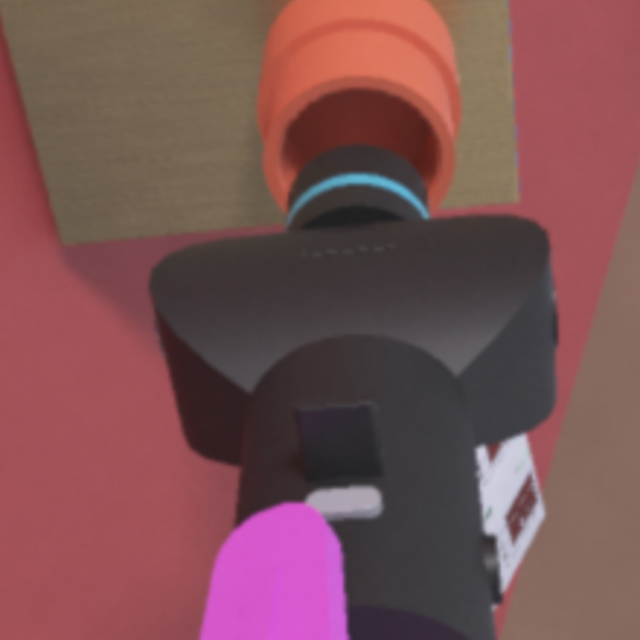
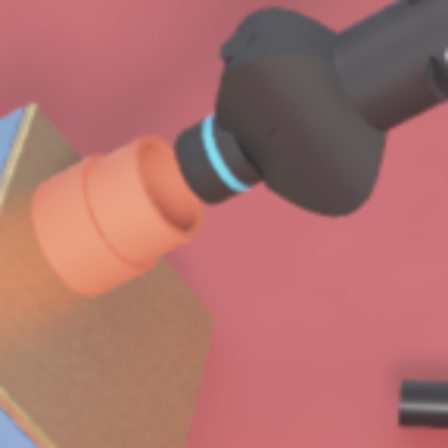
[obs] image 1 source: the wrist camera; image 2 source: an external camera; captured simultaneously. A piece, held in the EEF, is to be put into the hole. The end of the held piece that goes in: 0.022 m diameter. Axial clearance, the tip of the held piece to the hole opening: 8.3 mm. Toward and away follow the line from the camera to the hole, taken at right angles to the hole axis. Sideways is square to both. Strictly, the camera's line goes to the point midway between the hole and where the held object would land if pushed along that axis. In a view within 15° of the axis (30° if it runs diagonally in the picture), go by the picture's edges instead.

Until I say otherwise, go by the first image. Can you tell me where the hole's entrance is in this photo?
[359, 162]
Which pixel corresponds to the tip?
[358, 203]
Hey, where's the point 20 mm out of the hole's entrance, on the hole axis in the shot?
[359, 229]
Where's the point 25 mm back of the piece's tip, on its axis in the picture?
[358, 295]
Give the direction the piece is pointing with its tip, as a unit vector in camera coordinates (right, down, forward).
[0.00, -0.56, 0.83]
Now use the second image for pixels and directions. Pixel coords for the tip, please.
[197, 169]
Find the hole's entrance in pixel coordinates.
[170, 186]
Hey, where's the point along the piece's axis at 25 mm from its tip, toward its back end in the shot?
[273, 129]
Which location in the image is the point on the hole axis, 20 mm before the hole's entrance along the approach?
[230, 154]
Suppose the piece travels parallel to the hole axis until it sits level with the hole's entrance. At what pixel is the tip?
[173, 182]
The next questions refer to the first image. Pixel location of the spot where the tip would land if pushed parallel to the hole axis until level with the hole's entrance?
[358, 176]
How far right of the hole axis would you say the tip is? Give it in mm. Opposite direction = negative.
0
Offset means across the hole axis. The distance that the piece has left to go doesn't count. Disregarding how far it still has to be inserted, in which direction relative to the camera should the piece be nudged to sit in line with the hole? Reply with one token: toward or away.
toward
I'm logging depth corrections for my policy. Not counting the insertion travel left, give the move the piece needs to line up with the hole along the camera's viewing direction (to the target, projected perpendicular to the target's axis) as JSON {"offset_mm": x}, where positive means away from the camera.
{"offset_mm": -3}
